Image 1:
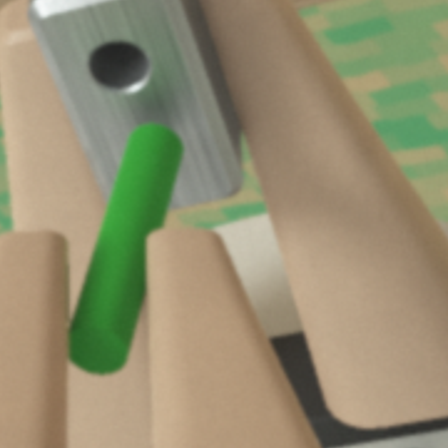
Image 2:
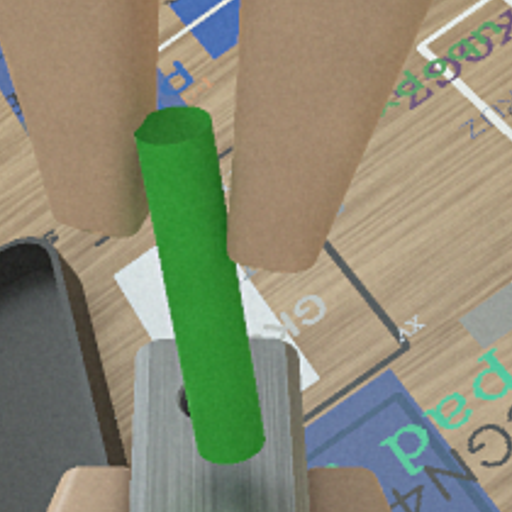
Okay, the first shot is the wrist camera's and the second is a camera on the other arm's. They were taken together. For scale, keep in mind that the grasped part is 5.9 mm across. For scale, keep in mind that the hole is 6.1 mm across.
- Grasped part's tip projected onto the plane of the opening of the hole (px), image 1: (155, 128)
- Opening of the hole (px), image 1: (118, 67)
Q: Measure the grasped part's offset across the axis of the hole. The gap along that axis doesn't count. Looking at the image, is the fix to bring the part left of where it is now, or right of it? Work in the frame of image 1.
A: The fix is to bring it left.
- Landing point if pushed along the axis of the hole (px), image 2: (230, 467)
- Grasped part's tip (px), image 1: (155, 146)
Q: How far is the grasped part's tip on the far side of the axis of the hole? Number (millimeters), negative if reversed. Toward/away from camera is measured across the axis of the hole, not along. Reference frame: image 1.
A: 7.9
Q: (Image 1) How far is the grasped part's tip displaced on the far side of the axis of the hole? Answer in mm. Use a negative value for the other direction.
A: 7.9
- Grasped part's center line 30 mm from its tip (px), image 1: (97, 346)
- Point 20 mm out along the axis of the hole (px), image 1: (113, 198)
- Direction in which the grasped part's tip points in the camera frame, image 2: [0.15, 0.80, 0.59]
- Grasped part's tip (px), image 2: (230, 442)
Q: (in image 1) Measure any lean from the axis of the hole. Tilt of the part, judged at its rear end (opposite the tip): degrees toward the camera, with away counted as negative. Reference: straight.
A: 3°
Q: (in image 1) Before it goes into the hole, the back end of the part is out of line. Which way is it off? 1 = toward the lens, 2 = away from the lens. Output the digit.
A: 1
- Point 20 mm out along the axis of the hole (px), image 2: (214, 219)
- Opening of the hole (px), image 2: (214, 398)
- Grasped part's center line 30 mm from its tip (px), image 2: (173, 132)
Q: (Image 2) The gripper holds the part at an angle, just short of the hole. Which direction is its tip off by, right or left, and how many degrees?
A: Right, 8 degrees
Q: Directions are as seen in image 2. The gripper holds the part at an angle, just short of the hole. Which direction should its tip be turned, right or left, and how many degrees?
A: Left, 8 degrees
